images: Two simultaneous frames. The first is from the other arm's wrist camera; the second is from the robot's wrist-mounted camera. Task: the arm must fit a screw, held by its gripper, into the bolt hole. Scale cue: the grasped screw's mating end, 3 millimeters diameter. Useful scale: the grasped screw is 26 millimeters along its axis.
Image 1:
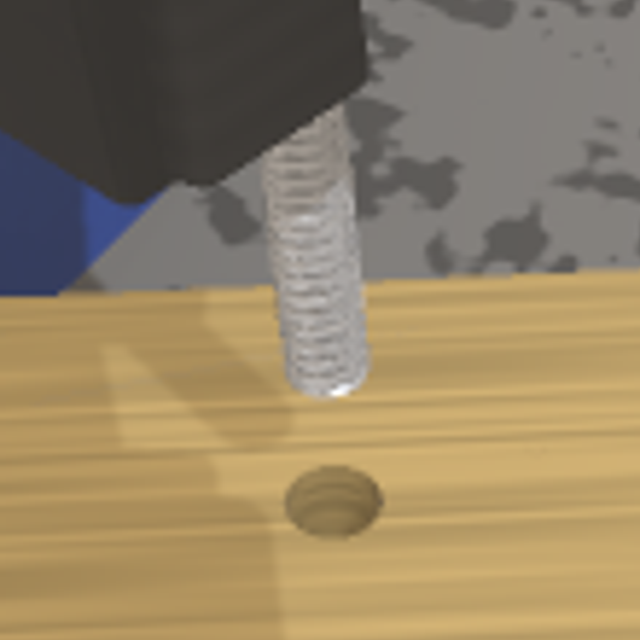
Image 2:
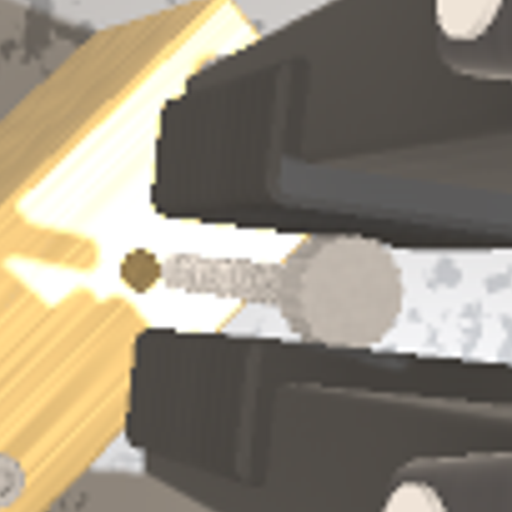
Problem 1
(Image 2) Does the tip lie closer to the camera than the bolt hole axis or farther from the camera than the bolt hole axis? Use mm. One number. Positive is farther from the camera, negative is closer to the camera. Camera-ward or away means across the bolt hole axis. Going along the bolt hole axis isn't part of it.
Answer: 0.0

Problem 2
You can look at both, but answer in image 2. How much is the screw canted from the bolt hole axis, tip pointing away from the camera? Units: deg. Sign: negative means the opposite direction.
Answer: +1

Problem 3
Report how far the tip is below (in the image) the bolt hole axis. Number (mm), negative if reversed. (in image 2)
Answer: 0.0

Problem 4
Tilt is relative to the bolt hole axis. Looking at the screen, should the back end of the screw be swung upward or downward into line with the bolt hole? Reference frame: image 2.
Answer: upward
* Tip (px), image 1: (327, 369)
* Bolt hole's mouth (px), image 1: (333, 501)
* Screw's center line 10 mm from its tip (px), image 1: (304, 160)
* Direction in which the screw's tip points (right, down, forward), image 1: [0.01, 0.59, 0.80]
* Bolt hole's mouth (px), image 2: (140, 270)
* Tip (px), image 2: (176, 271)
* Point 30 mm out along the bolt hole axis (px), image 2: (336, 274)
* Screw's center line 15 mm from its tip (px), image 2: (267, 283)
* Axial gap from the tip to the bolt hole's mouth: 6.7 mm
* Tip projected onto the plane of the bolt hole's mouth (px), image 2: (140, 271)
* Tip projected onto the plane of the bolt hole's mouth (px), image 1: (333, 503)
